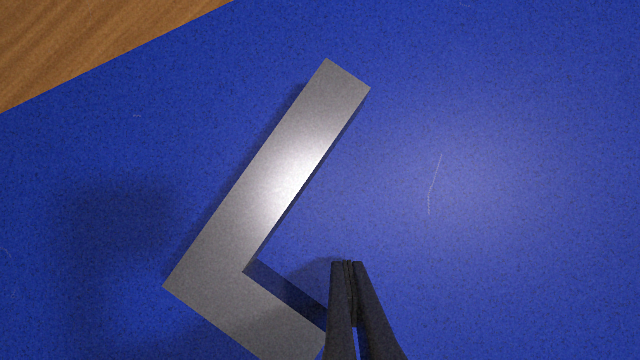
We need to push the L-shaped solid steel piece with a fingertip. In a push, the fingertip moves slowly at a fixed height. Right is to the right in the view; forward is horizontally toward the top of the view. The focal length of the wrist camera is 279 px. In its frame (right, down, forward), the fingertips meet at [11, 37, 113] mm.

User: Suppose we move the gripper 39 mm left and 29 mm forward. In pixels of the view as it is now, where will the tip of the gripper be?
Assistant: [251, 200]

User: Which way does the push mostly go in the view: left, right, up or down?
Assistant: left

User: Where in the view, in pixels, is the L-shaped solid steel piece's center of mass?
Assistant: [274, 220]

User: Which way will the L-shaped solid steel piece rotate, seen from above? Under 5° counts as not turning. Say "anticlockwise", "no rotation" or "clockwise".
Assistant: no rotation
